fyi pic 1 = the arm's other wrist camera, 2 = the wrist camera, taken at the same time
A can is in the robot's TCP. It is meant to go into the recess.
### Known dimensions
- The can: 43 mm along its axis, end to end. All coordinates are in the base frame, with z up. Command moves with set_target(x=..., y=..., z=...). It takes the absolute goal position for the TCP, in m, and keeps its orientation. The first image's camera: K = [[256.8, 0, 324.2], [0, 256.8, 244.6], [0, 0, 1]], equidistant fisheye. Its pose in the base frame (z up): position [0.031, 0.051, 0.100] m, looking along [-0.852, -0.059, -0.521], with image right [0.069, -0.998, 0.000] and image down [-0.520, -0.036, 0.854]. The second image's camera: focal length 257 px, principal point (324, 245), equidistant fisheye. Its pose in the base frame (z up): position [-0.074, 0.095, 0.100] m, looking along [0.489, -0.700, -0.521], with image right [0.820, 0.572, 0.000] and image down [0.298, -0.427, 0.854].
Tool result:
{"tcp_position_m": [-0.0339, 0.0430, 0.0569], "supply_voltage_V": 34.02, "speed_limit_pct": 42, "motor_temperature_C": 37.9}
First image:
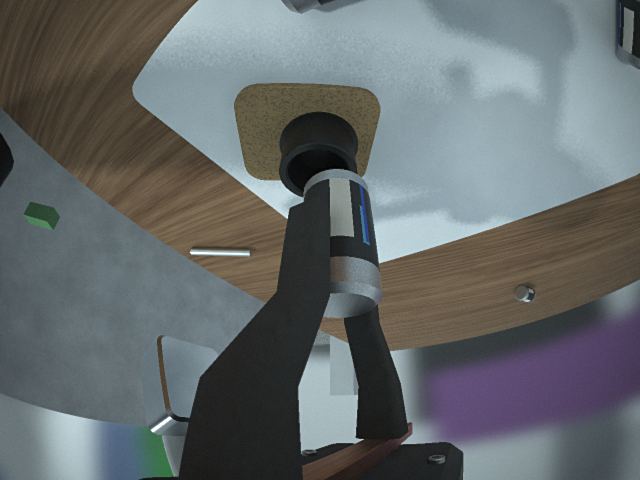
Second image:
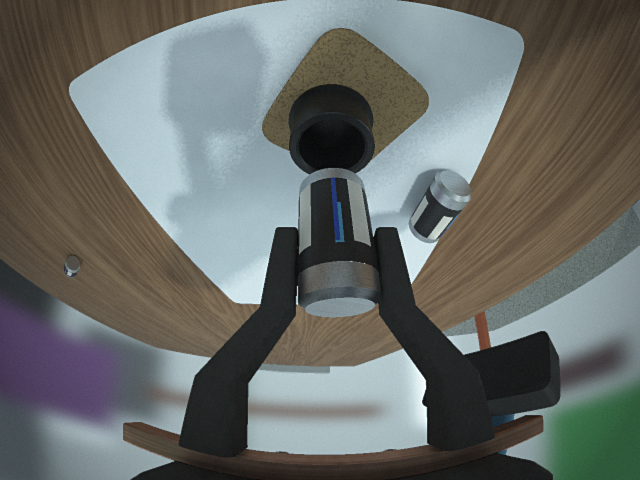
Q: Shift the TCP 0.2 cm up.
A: set_target(x=-0.0339, y=0.0430, z=0.0589)
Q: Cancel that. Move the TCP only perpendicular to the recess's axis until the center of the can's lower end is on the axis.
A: set_target(x=-0.0381, y=0.0494, z=0.0569)
